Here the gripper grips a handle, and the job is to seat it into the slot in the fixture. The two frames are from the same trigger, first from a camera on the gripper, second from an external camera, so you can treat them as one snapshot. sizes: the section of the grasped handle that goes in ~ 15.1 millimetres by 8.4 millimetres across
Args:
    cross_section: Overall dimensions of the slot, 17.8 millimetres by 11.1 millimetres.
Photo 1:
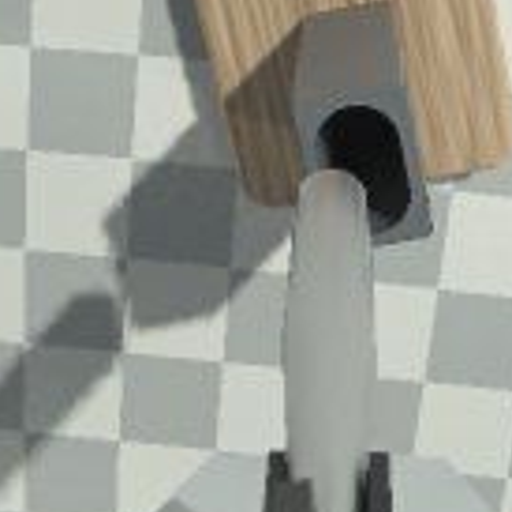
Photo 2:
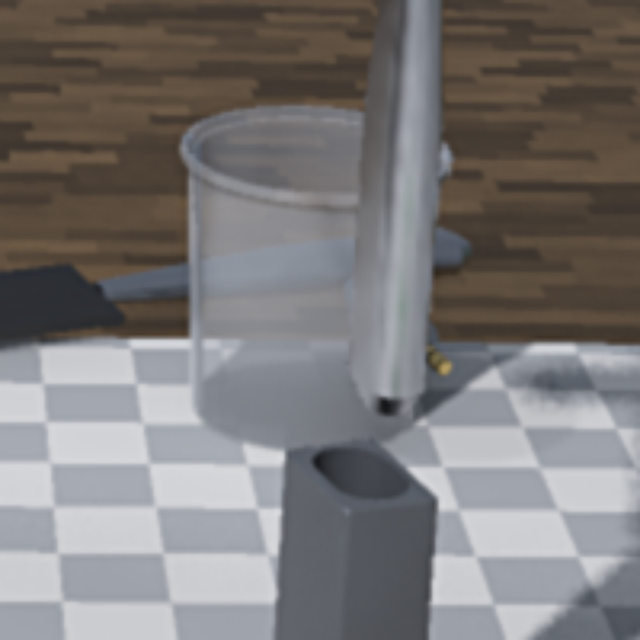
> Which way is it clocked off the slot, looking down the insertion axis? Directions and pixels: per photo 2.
Clockwise
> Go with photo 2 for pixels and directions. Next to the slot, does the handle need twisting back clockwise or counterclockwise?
counterclockwise
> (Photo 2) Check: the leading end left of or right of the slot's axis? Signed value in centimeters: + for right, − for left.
+0.27
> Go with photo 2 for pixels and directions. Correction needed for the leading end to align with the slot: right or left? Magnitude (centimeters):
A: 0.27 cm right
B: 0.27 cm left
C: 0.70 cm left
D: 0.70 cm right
B
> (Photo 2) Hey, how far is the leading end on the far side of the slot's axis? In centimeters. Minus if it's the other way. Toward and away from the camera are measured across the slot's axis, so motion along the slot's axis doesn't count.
+0.35
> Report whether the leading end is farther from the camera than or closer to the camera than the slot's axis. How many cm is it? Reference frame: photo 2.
Farther, 0.35 cm
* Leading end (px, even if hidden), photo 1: (335, 216)
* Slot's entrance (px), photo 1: (363, 171)
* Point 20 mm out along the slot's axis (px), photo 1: (364, 226)
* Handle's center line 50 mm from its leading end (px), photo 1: (330, 408)
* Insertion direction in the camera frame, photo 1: [0.00, -0.48, 0.88]
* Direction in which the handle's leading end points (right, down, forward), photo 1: [0.00, -0.48, 0.88]
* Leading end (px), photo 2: (384, 403)
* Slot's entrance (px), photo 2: (360, 473)
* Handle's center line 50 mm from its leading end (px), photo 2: (406, 70)
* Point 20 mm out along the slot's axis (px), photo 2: (369, 343)
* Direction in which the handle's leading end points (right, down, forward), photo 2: [-0.04, 0.96, 0.26]
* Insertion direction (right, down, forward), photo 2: [-0.04, 0.96, 0.26]
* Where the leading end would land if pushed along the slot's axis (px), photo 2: (379, 464)
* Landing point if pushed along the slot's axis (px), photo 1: (335, 190)
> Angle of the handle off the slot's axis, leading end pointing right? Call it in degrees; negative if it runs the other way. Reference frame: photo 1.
0
